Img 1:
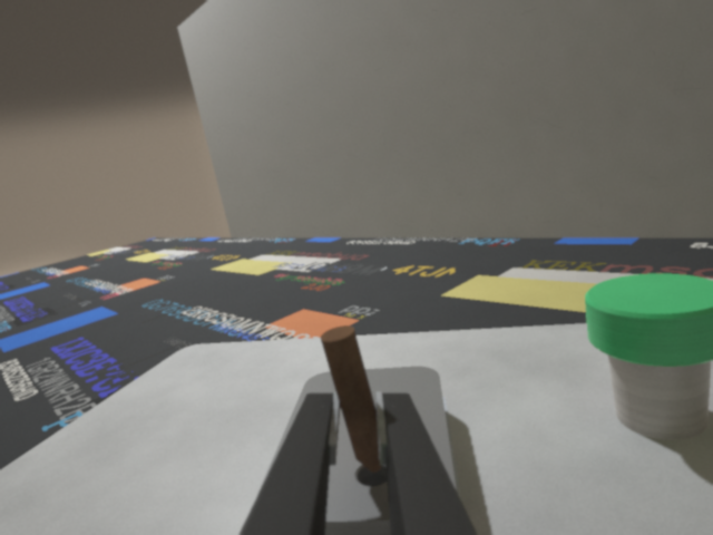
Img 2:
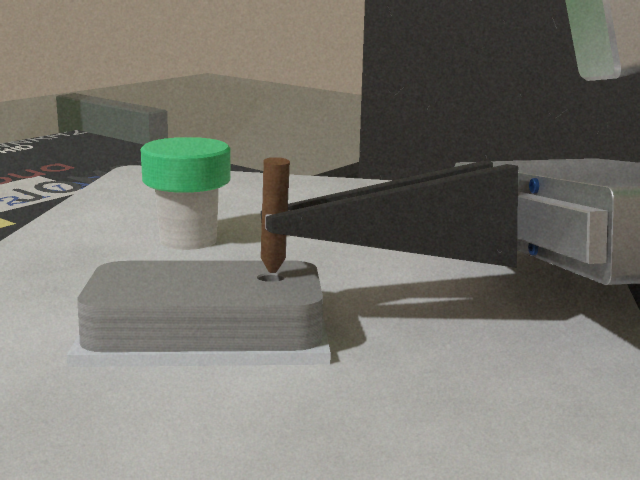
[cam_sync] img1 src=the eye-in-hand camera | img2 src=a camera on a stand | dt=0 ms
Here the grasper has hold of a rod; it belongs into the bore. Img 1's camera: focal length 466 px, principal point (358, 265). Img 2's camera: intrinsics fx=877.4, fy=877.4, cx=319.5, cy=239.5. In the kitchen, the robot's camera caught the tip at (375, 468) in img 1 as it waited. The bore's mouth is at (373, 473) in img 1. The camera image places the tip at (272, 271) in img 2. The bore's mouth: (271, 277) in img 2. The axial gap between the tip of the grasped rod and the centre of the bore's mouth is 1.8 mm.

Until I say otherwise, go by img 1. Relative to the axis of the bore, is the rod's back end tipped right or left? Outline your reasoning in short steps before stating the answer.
Tip at (375, 468)
30 mm back along its center line: (346, 364)
If it were straight, that would be at (362, 361)
The difference has a component of 16.2 px left
At about 4.14 px/mm, that's 16.2 / 4.14 = 3.9 mm
Its back end leans asin(3.9 / 30) = 7° that way, so its tip points right
Final answer: Left
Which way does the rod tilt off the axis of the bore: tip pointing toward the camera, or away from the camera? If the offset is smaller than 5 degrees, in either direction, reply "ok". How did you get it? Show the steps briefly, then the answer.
If it were straight, the rod would be seen about 53° from end-on
It's seen about 53° from end-on
Its back end leans 53 - 53 = 0°
Final answer: ok
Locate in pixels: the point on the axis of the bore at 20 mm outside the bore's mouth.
(364, 404)
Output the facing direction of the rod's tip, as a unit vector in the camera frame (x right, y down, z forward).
[0.24, 0.94, 0.25]
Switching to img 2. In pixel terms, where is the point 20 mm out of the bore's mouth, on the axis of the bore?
(271, 219)
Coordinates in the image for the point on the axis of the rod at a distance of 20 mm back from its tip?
(274, 215)
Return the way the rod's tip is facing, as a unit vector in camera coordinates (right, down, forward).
[-0.05, 0.93, 0.37]
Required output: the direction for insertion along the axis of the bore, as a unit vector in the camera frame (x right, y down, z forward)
[-0.02, 0.97, 0.25]
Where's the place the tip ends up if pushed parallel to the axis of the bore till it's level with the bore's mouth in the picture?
(272, 276)
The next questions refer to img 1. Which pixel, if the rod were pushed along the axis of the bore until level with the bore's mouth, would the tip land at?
(376, 474)
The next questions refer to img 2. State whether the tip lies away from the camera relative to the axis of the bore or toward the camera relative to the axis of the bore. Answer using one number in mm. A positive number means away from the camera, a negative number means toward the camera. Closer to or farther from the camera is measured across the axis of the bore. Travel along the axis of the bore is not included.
0.8
